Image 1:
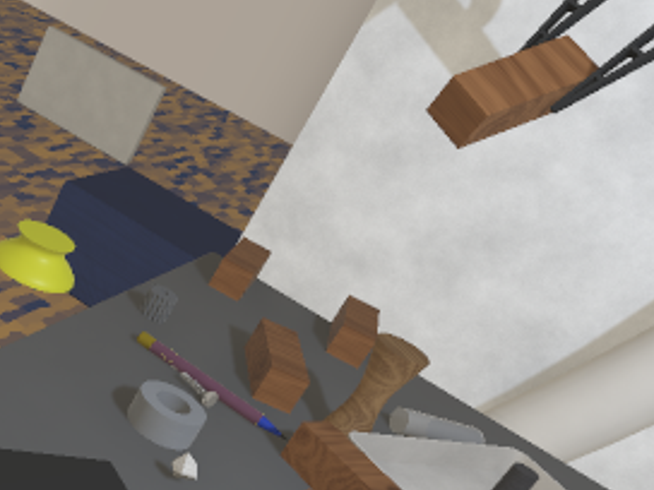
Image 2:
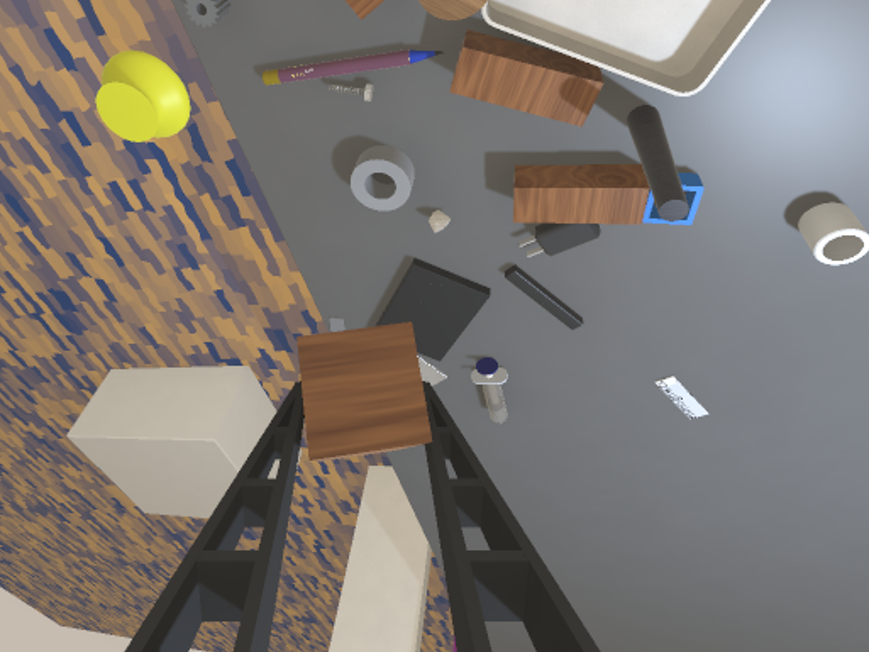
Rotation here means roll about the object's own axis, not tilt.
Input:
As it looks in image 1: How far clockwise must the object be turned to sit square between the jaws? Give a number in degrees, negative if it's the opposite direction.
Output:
-8
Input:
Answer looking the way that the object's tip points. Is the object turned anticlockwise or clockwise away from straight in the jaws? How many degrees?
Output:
anticlockwise, 8°
